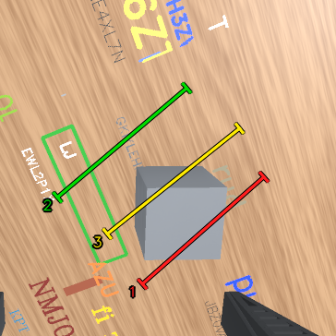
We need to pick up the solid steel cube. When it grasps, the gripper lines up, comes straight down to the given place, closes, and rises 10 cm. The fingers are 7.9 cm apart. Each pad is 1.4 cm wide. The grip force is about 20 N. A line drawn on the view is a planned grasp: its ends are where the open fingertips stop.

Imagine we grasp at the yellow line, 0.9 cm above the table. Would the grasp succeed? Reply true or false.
true
